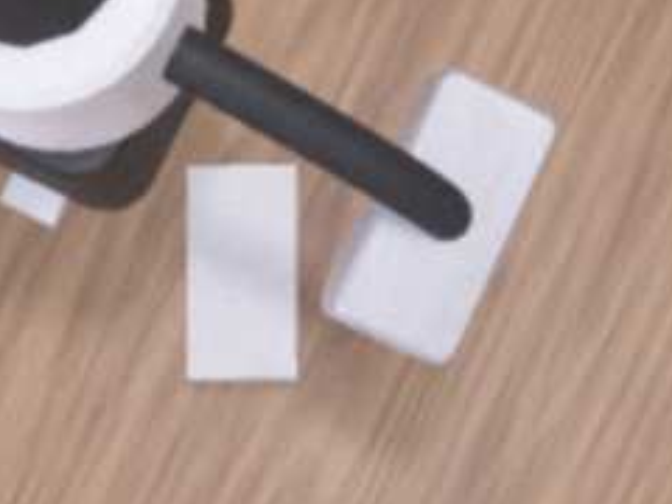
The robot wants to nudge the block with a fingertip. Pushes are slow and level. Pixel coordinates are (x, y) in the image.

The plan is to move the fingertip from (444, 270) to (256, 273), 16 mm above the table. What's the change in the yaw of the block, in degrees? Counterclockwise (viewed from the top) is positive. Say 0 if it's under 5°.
0
